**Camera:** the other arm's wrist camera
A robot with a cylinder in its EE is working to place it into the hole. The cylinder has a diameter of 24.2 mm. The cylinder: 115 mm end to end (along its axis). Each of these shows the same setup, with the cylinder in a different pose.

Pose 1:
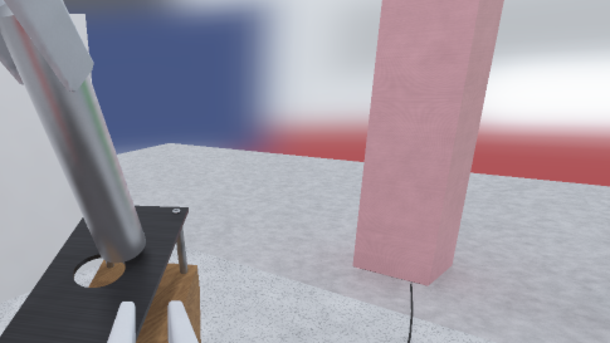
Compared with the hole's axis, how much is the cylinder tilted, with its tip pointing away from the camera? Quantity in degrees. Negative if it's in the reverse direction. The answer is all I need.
+5
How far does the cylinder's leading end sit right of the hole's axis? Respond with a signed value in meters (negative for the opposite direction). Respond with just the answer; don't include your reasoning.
+0.0141
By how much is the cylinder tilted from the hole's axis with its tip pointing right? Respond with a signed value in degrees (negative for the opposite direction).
+7
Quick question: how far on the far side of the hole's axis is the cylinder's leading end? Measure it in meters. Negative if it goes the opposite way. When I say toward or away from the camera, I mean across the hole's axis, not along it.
+0.0103
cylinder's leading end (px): (122, 245)
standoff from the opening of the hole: 0.0036 m

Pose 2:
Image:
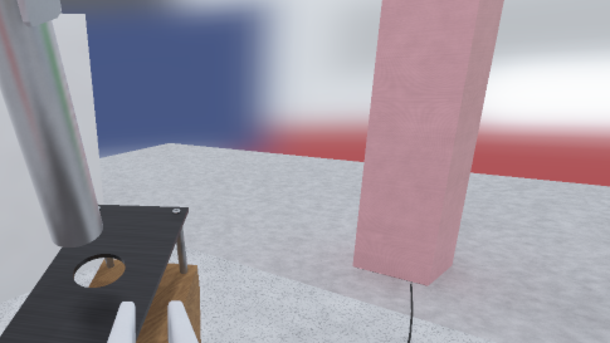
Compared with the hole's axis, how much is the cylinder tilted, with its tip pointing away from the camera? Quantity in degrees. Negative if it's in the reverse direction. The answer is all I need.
+2
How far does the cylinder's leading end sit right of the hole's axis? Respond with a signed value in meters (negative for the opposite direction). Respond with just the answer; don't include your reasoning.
-0.0051
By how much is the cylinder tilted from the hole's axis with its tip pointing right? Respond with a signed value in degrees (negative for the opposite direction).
+1
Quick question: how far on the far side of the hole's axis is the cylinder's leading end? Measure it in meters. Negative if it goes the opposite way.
-0.0005
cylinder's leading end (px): (77, 231)
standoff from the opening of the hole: 0.0250 m

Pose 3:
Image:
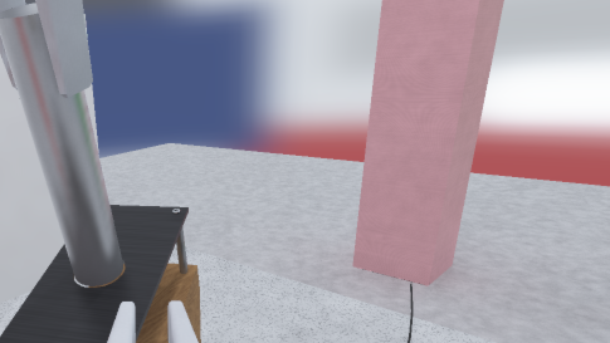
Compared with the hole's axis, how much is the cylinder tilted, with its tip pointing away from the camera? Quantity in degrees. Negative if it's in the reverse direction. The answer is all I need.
0
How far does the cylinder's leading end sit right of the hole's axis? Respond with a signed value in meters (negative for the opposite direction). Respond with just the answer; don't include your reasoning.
0.0000
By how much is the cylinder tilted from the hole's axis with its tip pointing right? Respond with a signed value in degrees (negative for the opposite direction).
0
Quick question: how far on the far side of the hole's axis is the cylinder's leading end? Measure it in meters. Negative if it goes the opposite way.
0.0000
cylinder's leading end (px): (98, 269)
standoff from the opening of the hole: 0.0002 m

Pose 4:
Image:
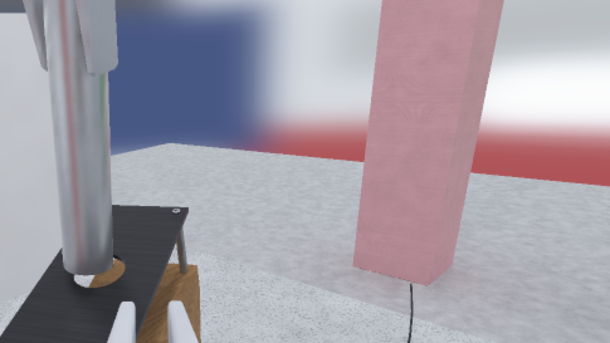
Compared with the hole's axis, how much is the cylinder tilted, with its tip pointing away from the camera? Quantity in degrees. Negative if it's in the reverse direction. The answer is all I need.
-9
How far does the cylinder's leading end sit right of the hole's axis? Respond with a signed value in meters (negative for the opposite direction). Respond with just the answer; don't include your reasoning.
-0.0040
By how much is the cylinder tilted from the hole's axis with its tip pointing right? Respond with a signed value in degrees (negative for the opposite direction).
-11
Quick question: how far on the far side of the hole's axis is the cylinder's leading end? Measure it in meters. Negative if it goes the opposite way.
+0.0030
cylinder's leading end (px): (88, 263)
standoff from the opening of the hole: 0.0031 m
